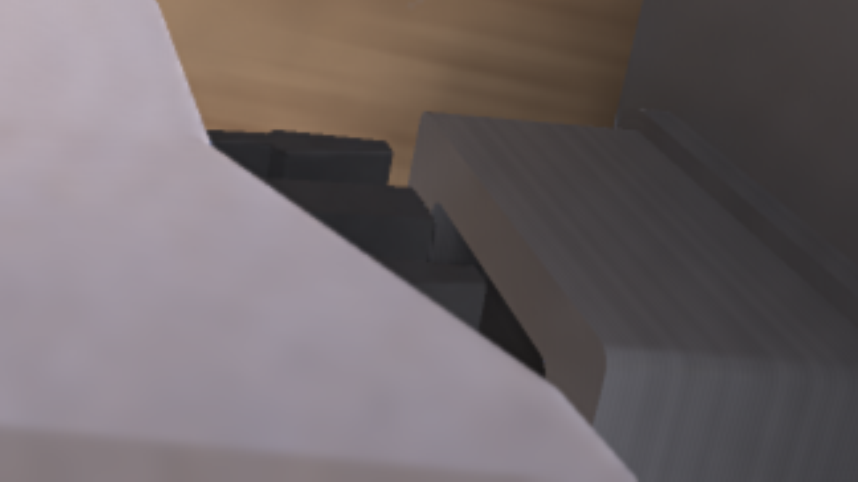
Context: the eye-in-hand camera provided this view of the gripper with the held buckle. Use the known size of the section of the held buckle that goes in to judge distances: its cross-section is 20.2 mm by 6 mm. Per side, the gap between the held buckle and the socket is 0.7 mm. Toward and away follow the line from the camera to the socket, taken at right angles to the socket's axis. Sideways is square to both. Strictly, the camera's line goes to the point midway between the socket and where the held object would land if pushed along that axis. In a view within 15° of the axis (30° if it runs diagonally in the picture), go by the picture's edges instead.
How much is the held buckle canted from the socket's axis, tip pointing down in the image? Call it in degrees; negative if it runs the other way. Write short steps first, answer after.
Tip at (423, 240)
10 mm back along its center line: (286, 232)
If it were straight, that would be at (286, 229)
The difference has a component of 3.6 px down in the image
At about 15.04 px/mm, that's 3.6 / 15.04 = 0.2 mm
Its back end leans asin(0.2 / 10) = 1° that way, so its tip points up in the image
Answer: -1

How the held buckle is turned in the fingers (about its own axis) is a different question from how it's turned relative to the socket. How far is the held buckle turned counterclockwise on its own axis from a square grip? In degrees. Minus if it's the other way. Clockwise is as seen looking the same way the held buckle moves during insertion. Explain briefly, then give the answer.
Across its tip, its midline runs from (416, 277) to (429, 203)
Square in the fingers, that would run from (416, 277) to (429, 203)
So it's rolled about 0°
Answer: 0

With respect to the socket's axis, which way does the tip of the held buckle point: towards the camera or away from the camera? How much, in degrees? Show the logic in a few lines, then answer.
Tip at (423, 240)
10 mm back along its center line: (286, 232)
If it were straight, that would be at (286, 229)
The difference has a component of 0.6 px towards the camera
At about 3.99 px/mm, that's 0.6 / 3.99 = 0.2 mm
Its back end leans asin(0.2 / 10) = 1° that way, so its tip points away from the camera
Answer: 1° away

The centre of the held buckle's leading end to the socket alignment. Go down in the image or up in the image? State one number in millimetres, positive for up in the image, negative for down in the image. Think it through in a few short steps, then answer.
Tip at (423, 240), socket at (476, 310)
Gap along the axis ≈ 9.2 mm
Pushed straight in, it lands at (547, 251)
Its miss has a component of 66.0 px up in the image
Scale that way ≈ 14.28 px/mm
Offset = 66.0 / 14.28 = 4.6 mm
Answer: -4.6

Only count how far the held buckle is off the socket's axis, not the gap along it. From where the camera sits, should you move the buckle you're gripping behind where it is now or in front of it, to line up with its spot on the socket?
Behind

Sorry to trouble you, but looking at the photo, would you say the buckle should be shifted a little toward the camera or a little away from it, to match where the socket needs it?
away

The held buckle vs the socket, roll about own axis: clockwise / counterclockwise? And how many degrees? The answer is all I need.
1° counterclockwise

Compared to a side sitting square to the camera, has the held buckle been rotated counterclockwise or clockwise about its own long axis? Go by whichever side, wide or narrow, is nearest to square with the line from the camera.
Clockwise

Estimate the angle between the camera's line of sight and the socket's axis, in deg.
66
